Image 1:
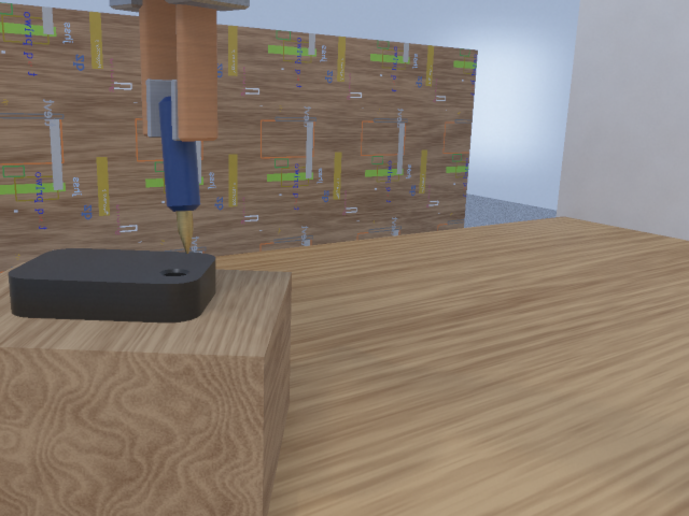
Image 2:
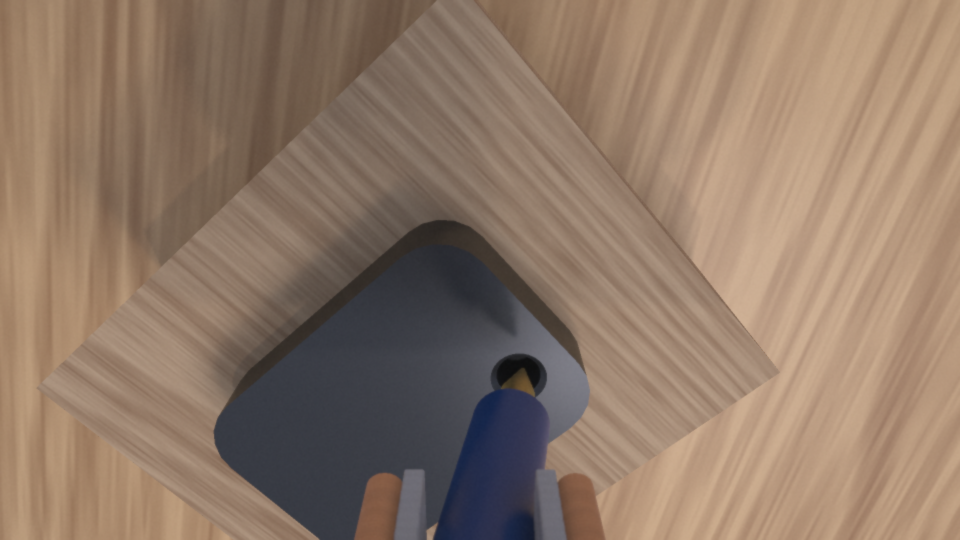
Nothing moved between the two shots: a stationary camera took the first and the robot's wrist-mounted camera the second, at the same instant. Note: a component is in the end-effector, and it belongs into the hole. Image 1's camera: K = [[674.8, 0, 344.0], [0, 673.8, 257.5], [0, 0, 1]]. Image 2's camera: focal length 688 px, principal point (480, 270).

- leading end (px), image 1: (187, 253)
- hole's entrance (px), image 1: (174, 272)
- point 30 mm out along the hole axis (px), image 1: (172, 190)
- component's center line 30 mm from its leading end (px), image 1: (181, 171)
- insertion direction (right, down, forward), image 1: [-0.04, 0.97, 0.23]
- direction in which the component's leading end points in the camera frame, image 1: [0.05, 0.99, 0.10]
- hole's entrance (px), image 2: (518, 378)
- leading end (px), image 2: (522, 370)
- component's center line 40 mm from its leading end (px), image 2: (489, 519)
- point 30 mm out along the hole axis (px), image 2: (529, 482)
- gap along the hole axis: 6 mm
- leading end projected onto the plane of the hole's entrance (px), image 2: (520, 353)
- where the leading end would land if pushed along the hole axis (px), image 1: (187, 270)

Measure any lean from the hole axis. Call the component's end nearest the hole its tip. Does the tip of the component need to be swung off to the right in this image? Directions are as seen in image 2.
No.

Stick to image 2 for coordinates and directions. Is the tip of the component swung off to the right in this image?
Yes.

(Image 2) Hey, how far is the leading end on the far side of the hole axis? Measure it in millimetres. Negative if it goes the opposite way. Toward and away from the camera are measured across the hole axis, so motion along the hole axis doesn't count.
-5

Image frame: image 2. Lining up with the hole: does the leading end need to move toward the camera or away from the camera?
away

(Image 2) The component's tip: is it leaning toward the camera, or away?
away

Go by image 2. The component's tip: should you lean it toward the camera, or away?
toward

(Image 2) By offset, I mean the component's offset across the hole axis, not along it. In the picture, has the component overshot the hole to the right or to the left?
It has overshot to the right.

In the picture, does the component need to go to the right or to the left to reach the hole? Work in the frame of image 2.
It needs to go to the left.

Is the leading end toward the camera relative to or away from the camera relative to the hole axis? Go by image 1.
away

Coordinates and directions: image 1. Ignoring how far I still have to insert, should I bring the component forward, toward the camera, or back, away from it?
I should bring it forward.

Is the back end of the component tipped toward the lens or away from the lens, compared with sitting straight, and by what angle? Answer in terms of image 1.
Away from the lens, 9°
